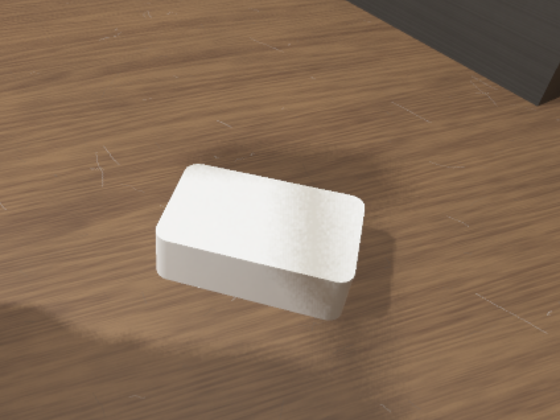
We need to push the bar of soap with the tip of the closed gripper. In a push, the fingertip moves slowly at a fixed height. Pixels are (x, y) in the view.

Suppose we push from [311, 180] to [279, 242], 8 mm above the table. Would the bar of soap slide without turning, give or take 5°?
No.
